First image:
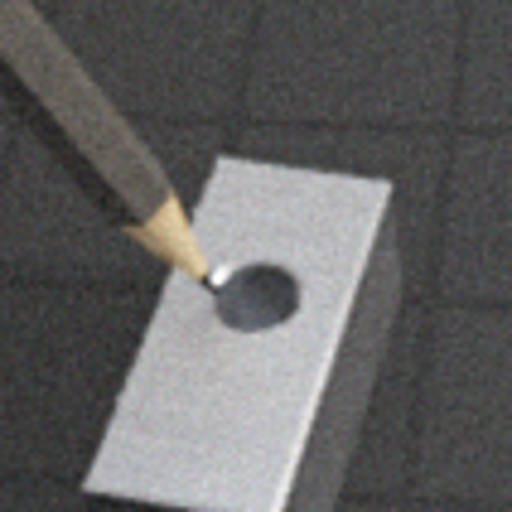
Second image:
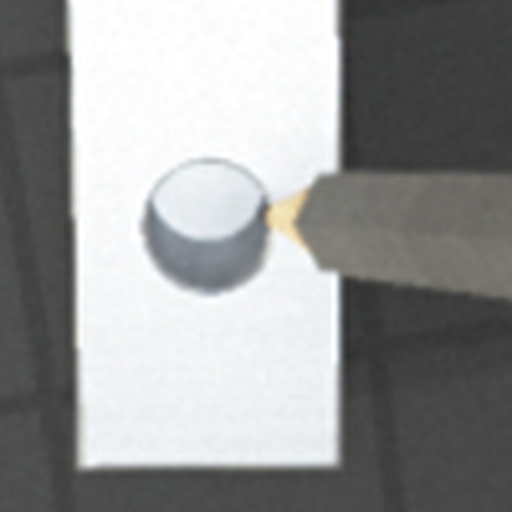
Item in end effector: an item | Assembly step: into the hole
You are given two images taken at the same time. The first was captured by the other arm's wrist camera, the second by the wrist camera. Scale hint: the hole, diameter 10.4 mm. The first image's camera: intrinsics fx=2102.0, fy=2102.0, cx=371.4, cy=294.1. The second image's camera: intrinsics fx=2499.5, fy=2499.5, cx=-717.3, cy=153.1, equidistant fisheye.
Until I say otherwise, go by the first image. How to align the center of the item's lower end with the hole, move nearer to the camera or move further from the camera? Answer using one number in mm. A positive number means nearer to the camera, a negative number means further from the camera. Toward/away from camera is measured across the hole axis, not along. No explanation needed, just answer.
1

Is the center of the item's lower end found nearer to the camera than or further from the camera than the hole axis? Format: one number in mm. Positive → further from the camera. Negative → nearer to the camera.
1

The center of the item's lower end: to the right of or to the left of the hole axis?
Left

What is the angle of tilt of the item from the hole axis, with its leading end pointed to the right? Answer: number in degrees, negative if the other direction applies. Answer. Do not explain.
19

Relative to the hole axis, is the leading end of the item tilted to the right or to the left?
Right
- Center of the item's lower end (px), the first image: (216,292)
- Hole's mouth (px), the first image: (255,294)
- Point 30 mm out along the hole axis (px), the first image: (223,115)
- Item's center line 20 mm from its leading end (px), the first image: (136,196)
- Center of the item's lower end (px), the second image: (264,215)
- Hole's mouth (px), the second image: (208,227)
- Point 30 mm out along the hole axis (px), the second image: (211,308)
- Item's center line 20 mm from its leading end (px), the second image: (346,221)
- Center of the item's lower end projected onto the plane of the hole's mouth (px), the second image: (264,214)
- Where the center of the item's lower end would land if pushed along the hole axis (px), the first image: (216,294)
